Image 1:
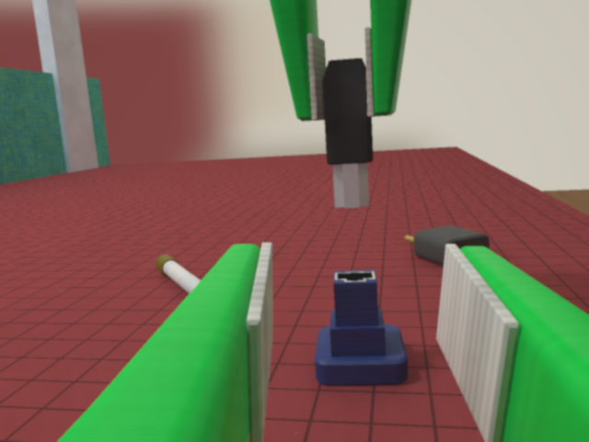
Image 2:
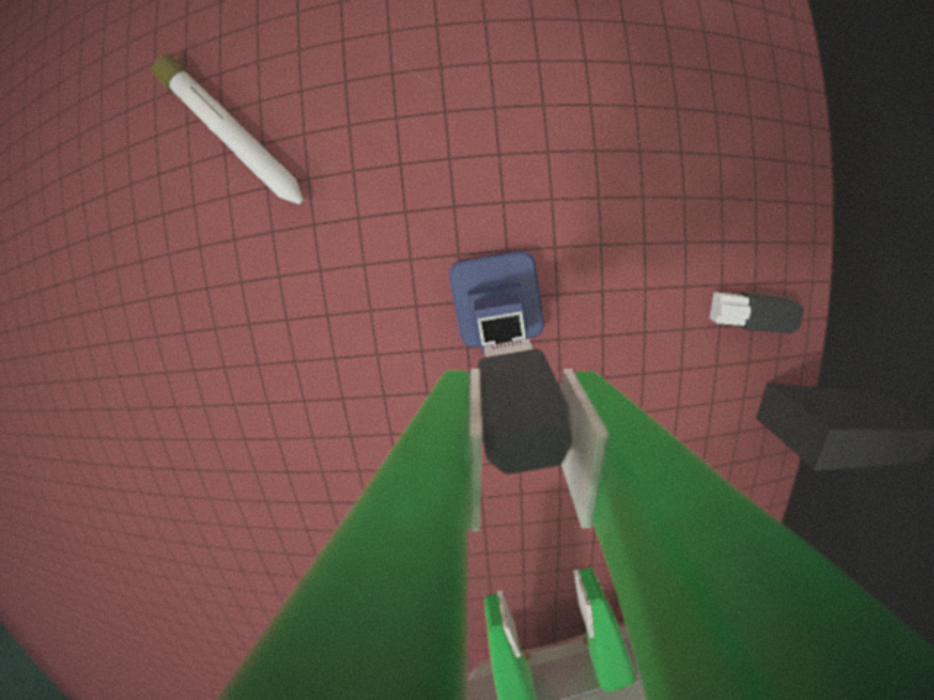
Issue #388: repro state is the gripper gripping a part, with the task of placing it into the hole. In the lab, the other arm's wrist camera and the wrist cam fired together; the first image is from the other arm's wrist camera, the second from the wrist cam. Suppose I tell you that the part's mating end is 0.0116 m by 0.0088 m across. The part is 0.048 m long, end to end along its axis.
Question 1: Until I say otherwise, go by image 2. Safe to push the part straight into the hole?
Yes. It's lined up and straight, so guide it straight in.
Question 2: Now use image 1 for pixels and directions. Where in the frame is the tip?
(351, 205)
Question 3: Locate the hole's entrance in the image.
(354, 275)
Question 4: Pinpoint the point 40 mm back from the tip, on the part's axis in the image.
(346, 86)
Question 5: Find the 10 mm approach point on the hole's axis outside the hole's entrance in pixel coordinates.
(353, 248)
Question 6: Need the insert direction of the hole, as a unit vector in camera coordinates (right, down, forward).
[0.07, 0.98, 0.19]
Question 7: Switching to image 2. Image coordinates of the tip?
(508, 354)
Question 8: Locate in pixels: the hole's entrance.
(501, 328)
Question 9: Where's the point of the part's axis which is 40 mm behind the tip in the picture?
(525, 426)
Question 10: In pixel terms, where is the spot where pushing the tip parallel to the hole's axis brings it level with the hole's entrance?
(502, 329)
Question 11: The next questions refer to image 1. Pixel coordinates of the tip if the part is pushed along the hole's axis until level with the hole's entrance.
(355, 275)
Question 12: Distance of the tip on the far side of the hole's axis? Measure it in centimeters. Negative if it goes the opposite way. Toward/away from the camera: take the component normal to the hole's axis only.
-0.01
